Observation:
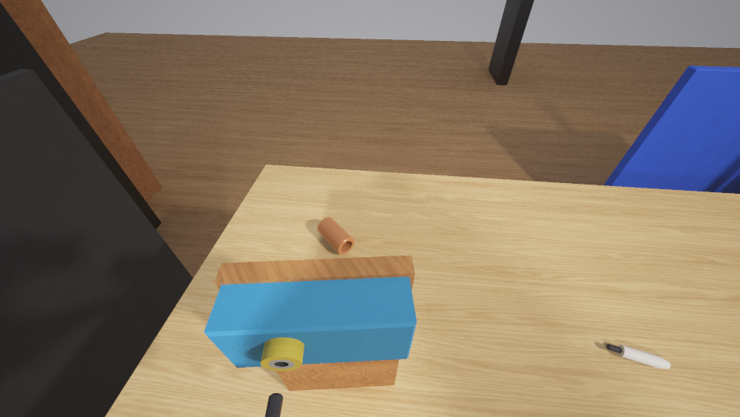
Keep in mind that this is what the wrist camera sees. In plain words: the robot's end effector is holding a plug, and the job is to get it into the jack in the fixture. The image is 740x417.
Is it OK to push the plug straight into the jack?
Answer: Yes. It's lined up and straight, so guide it straight in.
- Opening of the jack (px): [281, 364]
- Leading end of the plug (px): [276, 394]
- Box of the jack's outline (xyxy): [274, 361, 288, 366]
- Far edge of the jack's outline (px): [281, 366]
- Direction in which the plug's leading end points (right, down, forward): [-0.03, -0.67, 0.75]
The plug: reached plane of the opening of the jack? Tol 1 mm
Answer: No
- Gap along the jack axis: 10.9 mm
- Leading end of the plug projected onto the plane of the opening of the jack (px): [281, 364]
